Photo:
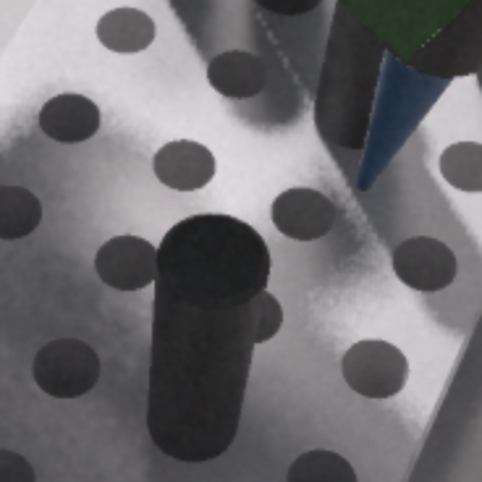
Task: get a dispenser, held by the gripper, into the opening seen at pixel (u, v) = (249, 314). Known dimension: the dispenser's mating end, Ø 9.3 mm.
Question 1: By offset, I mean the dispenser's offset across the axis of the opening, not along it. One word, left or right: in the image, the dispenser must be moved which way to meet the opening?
left
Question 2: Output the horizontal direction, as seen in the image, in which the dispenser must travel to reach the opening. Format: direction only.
left
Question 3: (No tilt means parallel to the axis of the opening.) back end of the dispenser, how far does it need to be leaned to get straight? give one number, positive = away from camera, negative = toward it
-11.1°
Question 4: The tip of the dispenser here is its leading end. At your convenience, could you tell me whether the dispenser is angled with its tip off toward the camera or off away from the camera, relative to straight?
Toward
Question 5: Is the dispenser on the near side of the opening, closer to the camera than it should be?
Yes
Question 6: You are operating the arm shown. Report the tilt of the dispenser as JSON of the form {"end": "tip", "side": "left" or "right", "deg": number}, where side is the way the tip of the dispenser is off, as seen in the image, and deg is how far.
{"end": "tip", "side": "left", "deg": 7.1}
